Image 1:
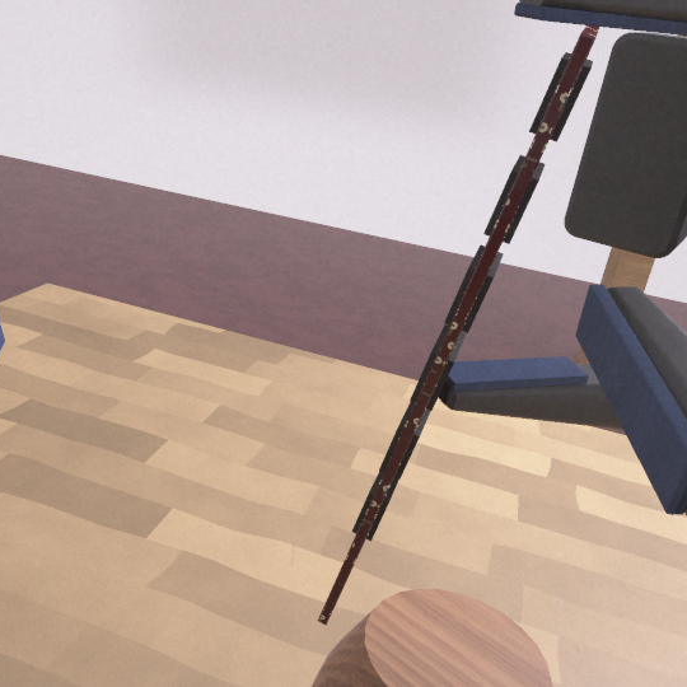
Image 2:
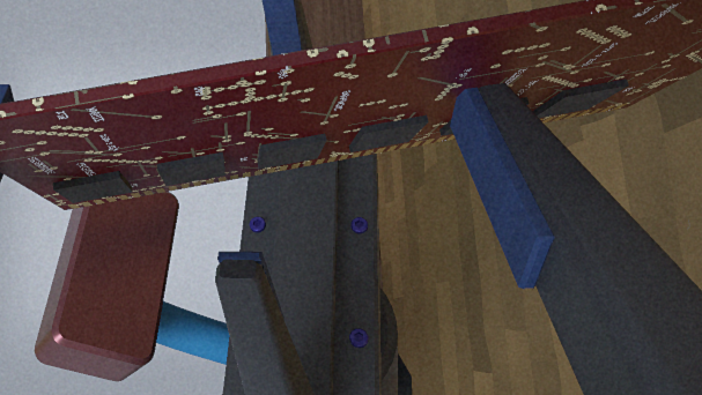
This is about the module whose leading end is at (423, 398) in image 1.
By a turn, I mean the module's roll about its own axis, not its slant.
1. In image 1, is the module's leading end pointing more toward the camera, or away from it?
Toward

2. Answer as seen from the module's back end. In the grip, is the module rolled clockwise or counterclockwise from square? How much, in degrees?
Counterclockwise, 10°

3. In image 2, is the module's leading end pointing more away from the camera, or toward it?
Away
